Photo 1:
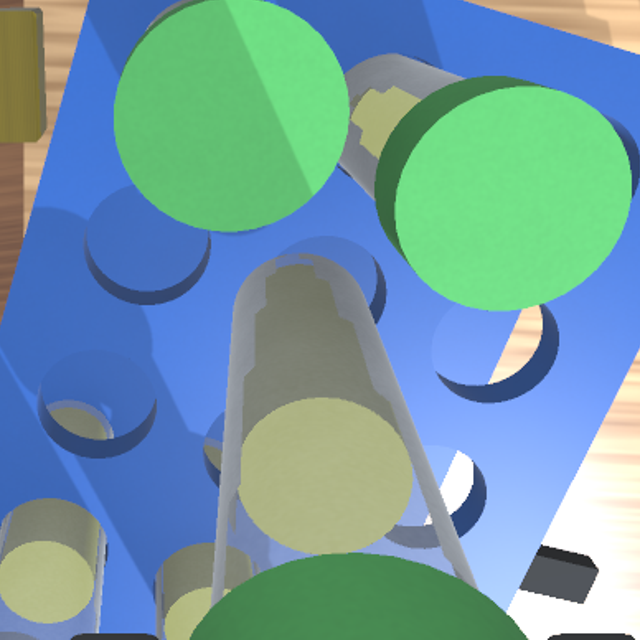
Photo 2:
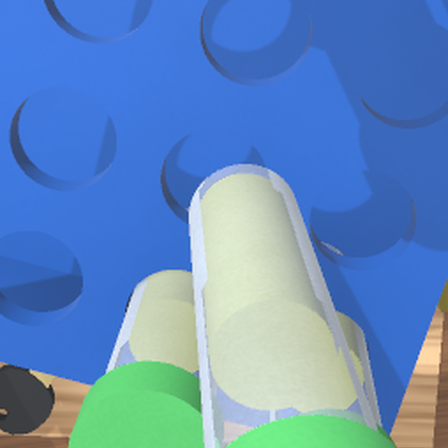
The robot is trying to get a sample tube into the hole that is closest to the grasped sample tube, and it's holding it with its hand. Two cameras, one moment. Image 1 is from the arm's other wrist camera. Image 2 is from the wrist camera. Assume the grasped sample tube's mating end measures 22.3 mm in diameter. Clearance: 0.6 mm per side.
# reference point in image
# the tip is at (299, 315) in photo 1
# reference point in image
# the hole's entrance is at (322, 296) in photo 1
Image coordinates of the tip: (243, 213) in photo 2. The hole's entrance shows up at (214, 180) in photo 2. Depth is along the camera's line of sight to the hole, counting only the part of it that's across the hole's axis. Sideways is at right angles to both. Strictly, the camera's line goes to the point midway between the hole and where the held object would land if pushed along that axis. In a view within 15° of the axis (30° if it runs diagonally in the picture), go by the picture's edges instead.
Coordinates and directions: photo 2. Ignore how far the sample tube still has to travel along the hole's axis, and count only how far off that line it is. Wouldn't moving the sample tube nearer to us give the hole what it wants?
Yes
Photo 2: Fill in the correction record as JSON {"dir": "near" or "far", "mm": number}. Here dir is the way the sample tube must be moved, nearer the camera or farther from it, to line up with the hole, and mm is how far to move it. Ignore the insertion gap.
{"dir": "near", "mm": 1.2}
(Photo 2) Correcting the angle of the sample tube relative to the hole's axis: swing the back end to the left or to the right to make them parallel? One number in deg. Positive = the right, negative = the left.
-7
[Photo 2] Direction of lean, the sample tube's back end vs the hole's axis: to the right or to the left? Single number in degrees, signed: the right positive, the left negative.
7
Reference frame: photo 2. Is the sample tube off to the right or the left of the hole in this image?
The right
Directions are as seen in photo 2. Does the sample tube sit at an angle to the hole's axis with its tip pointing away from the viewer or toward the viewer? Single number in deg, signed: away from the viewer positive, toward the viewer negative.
-2
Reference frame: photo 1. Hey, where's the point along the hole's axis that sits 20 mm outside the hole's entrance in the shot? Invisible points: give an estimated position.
(344, 338)
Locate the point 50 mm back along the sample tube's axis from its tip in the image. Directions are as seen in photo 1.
(318, 449)
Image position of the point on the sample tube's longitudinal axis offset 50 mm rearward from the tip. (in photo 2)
(268, 333)
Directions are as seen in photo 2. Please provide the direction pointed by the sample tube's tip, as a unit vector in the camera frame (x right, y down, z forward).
[-0.07, -0.34, 0.94]
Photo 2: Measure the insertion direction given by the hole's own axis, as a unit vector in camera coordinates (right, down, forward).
[0.03, -0.29, 0.96]
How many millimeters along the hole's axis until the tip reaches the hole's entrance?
15.6 mm
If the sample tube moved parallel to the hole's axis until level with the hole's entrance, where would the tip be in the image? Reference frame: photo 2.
(245, 190)
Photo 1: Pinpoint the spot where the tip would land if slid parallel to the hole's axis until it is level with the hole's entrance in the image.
(286, 284)
